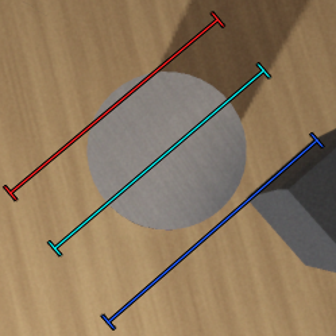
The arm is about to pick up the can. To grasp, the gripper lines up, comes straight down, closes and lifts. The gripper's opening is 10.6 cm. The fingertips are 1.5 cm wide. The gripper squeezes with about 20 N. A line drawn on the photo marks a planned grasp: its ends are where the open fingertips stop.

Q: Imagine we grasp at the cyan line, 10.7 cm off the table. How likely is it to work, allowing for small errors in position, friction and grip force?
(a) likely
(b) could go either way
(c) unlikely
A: a
